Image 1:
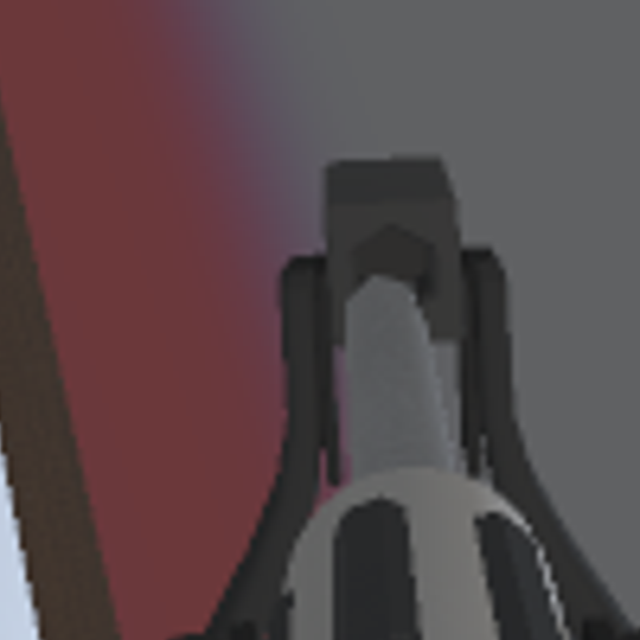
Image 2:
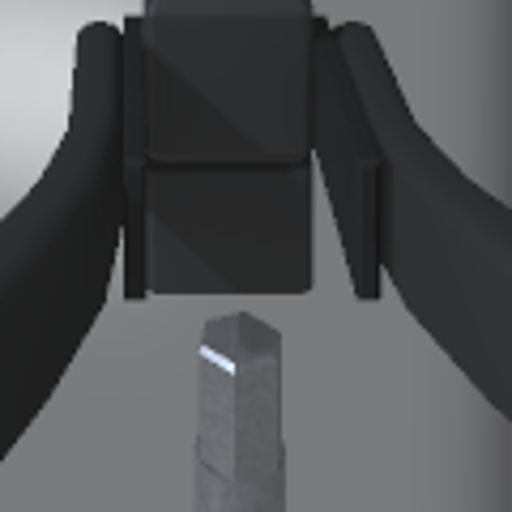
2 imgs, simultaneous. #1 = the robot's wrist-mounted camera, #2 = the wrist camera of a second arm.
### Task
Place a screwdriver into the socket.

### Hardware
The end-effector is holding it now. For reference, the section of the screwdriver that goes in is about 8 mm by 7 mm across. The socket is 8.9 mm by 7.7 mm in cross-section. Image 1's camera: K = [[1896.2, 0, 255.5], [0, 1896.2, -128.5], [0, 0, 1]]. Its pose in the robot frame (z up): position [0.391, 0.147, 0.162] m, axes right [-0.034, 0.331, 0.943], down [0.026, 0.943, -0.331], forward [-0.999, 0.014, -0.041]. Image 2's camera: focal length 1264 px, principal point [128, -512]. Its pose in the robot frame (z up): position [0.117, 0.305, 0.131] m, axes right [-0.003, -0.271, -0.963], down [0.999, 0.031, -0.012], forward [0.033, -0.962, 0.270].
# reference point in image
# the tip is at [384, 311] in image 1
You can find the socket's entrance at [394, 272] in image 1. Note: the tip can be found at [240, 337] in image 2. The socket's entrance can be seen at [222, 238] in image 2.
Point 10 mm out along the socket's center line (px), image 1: [397, 296]
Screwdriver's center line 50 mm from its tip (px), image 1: [403, 480]
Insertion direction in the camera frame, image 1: [0.04, -0.03, 1.00]
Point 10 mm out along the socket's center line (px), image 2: [222, 346]
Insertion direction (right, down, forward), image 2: [0.00, -1.00, -0.03]
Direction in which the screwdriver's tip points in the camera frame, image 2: [0.00, -1.00, -0.03]
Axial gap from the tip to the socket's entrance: 7.7 mm
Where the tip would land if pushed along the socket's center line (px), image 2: [240, 252]
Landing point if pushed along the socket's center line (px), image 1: [381, 292]

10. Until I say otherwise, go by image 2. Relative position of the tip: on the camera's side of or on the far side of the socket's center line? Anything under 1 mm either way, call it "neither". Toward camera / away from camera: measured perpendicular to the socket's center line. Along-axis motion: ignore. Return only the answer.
Camera's side

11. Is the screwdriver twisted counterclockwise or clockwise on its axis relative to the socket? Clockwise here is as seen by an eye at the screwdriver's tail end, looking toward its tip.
Counterclockwise

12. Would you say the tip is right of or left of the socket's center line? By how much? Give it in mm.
Right, 1.6 mm

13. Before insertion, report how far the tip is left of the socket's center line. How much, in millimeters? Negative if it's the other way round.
-1.6
